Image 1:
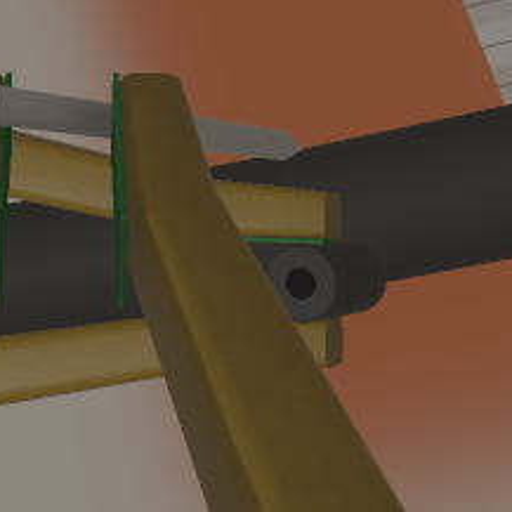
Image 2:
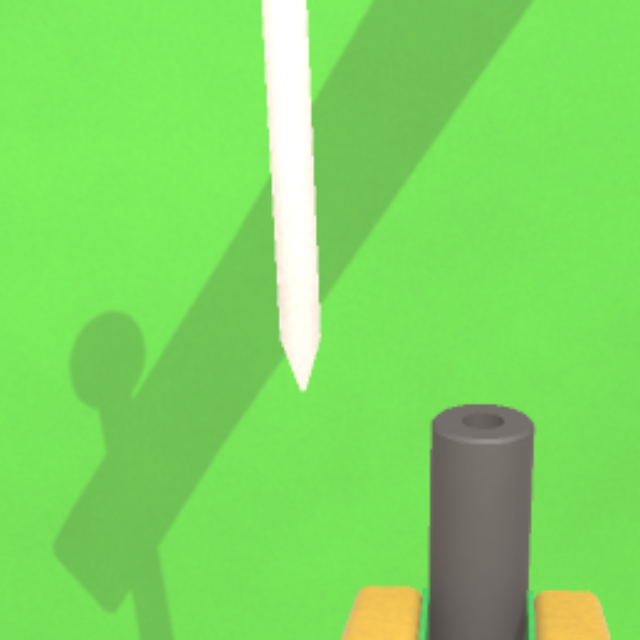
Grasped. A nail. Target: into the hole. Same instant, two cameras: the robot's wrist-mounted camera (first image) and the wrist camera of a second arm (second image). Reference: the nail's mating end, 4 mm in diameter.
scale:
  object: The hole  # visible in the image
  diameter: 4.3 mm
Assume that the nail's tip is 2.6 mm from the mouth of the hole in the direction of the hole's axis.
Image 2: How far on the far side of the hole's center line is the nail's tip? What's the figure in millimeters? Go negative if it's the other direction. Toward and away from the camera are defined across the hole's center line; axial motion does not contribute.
2
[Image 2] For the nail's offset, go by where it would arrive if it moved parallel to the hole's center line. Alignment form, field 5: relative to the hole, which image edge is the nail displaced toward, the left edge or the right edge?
Left edge
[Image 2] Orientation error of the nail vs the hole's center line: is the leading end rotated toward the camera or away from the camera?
away
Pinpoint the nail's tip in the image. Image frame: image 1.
(300, 148)
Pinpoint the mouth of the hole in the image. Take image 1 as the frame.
(300, 283)
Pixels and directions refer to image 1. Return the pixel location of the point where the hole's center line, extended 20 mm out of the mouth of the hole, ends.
(258, 288)
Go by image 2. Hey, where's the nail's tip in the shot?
(303, 389)
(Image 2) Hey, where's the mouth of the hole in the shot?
(482, 420)
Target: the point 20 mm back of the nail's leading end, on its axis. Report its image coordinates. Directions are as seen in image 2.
(294, 208)
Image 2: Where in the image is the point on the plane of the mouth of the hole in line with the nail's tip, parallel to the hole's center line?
(303, 413)
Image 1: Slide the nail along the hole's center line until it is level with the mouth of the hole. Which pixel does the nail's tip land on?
(305, 148)
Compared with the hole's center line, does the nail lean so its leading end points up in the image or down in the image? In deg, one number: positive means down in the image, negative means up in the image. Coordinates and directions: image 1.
1
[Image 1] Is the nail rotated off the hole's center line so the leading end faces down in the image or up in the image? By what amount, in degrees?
1° down
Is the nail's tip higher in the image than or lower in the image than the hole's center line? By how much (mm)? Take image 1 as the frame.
18 mm higher
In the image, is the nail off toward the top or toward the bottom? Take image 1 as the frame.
Top
